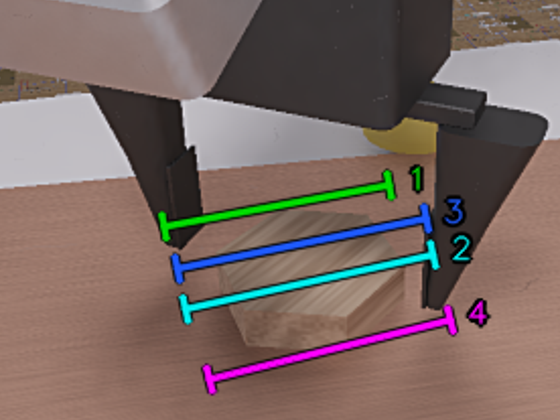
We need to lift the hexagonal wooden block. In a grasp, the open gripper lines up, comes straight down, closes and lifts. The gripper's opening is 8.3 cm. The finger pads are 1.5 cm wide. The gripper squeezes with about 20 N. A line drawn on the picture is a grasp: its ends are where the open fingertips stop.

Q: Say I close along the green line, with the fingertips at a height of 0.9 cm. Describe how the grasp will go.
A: The fingers miss it, and close on air.
